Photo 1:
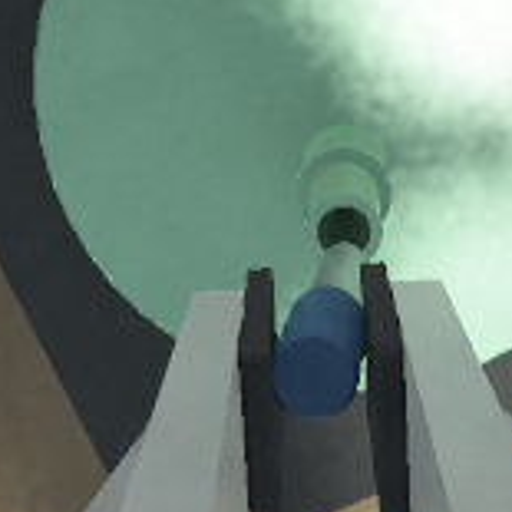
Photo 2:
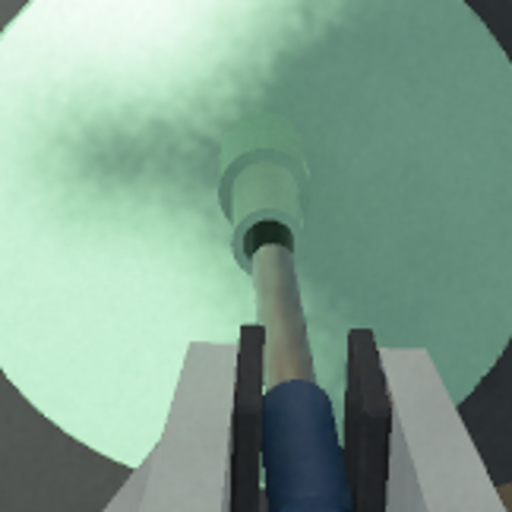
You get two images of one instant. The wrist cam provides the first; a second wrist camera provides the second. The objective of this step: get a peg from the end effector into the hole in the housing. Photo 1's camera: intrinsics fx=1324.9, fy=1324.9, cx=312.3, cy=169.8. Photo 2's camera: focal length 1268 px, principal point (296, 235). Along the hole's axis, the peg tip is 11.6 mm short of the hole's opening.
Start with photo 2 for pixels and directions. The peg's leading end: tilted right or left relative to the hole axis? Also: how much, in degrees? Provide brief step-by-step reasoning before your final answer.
Leading end at (272, 263)
50 mm back along its center line: (309, 503)
If it were straight, that would be at (288, 459)
The difference has a component of 17.8 px right
At about 11.73 px/mm, that's 17.8 / 11.73 = 1.5 mm
Its rear end leans asin(1.5 / 50) = 2° that way, so its leading end points left
Final answer: 2° left

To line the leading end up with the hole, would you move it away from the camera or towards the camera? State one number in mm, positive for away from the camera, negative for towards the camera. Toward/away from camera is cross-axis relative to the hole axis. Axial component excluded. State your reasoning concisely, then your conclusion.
Photo 2: leading end at (272, 263), hole at (268, 244)
Photo 1: leading end at (343, 264), hole at (344, 232)
Let g be the gap along the axis, d the offset away from photo 2's camera, and s the offset to the right in photo 2
s ≈ 0.3 mm
In photo 2 it looks 2.4 mm out along the axis: 0.32 g + 0.95 d = 2.4
In photo 1 it looks 3.9 mm out along the axis: 0.22 g - 0.96 d + 0.15 s = 3.9
Solving: g = 11.6 mm, d = -1.4 mm
Final answer: 1.4

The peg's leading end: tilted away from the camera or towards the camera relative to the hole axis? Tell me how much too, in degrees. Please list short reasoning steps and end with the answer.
Leading end at (272, 263)
50 mm back along its center line: (309, 503)
If it were straight, that would be at (288, 459)
The difference has a component of 47.4 px away from the camera
At about 10.44 px/mm, that's 47.4 / 10.44 = 4.5 mm
Its rear end leans asin(4.5 / 50) = 5° that way, so its leading end points towards the camera
Final answer: 5° towards

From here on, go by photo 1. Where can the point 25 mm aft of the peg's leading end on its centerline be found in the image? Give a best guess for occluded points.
(332, 304)

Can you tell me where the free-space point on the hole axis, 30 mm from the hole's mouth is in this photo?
(344, 294)

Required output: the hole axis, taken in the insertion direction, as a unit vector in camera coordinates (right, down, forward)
[0.02, -0.17, 0.98]

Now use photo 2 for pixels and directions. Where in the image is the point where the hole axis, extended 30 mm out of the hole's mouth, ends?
(275, 331)

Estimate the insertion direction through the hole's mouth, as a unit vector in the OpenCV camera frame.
[-0.04, -0.31, 0.95]

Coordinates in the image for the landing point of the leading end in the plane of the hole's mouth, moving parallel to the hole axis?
(270, 234)

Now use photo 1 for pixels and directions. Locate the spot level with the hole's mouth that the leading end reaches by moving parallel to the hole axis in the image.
(343, 242)
